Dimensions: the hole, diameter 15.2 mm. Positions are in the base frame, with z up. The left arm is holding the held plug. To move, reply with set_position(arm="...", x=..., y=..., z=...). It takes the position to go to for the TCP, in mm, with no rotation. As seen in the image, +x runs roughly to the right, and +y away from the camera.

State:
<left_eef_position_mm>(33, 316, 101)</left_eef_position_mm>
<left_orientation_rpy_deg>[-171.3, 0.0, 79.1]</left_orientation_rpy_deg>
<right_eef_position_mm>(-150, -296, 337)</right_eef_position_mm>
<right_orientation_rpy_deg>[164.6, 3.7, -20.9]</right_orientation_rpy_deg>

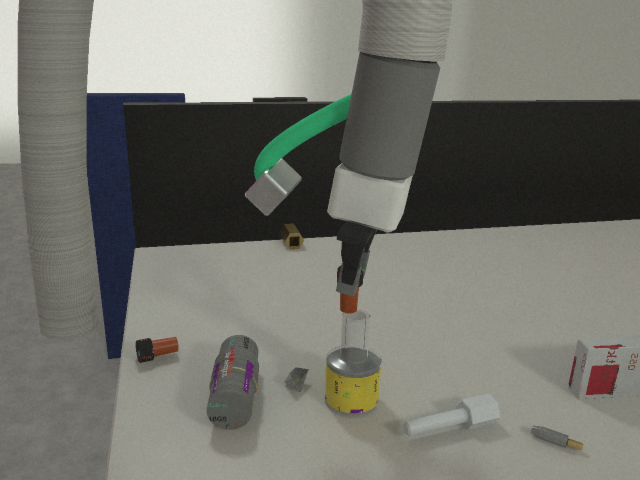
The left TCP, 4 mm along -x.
set_position(arm="left", x=29, y=316, z=101)
